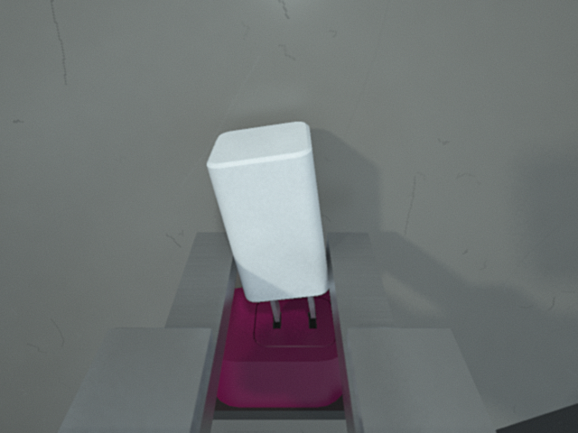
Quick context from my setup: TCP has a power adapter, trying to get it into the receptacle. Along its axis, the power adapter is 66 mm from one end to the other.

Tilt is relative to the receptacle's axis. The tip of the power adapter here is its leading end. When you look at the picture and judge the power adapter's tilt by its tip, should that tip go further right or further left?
The tip should go further left.
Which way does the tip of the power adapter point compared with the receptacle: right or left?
Right
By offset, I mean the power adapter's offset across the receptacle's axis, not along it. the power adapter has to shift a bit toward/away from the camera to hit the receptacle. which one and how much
toward, 0.7 mm
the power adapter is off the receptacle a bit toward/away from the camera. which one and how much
away, 0.7 mm
